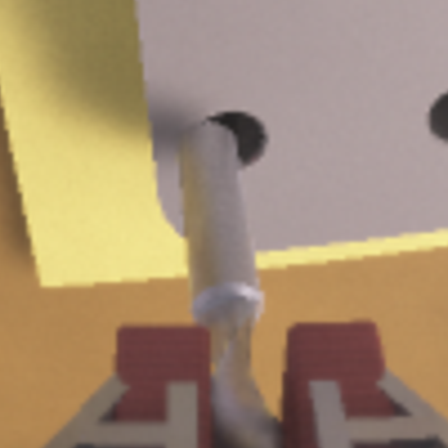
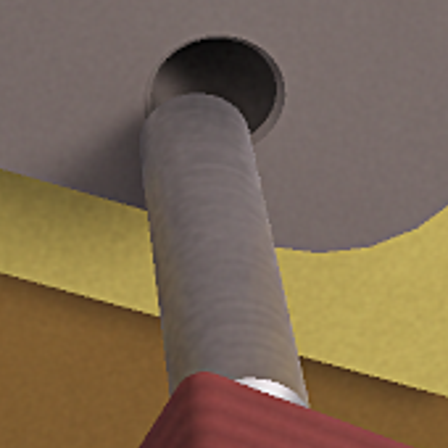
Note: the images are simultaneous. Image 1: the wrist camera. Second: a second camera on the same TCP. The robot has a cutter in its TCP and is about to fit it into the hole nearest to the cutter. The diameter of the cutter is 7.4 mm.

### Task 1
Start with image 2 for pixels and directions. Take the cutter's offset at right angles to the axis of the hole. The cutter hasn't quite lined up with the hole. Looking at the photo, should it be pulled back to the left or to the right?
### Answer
It should be pulled back to the right.

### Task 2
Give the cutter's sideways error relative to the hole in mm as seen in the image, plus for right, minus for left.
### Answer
-1.9 mm

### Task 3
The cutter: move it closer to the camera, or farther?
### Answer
Closer

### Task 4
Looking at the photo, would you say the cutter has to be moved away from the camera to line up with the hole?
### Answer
No

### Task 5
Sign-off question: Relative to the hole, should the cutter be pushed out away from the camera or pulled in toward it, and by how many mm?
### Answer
In toward the camera, 2.5 mm
